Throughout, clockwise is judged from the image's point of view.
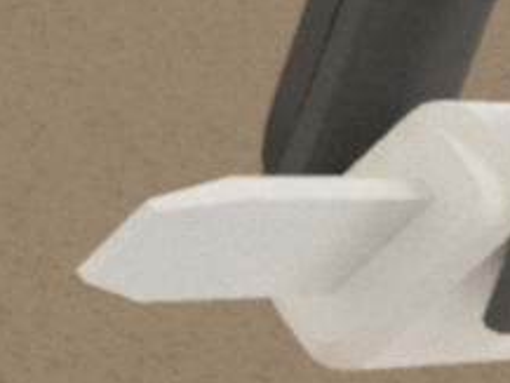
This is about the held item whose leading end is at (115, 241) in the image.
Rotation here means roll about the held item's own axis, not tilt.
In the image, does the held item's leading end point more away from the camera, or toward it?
Toward

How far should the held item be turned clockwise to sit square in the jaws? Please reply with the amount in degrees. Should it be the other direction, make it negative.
-28.3
